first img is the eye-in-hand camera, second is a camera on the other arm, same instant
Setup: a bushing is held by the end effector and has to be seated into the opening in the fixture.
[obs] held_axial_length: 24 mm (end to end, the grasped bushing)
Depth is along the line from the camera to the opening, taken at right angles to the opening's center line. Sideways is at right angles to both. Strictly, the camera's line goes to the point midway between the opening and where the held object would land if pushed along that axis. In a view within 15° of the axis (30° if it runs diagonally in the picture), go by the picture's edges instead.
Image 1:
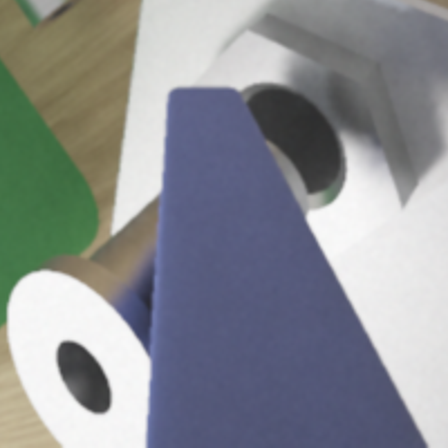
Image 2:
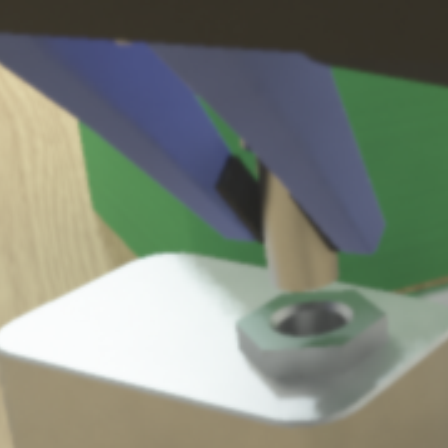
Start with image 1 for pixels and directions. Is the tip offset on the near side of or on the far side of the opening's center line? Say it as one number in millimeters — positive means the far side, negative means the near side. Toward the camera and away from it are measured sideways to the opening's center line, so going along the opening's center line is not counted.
0

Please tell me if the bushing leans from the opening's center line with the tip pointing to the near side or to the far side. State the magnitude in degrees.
0 degrees

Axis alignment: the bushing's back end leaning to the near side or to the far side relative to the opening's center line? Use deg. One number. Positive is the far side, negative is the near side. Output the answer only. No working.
0

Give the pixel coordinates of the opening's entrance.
(283, 146)

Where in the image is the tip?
(255, 187)

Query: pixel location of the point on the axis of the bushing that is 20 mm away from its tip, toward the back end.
(119, 336)

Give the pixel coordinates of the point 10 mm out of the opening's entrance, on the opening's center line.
(232, 201)

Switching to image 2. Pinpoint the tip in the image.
(304, 277)

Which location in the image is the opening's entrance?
(311, 318)

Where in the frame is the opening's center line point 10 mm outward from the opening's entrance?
(304, 258)

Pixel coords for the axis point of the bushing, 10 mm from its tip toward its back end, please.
(298, 216)

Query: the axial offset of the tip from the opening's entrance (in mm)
7 mm

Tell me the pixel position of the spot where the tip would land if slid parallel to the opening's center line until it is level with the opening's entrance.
(309, 320)

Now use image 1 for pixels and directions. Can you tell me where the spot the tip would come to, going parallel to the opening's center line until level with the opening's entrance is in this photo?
(290, 148)

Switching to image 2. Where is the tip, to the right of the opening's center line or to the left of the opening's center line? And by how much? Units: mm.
0 mm

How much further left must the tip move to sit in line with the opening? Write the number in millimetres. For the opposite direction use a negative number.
0
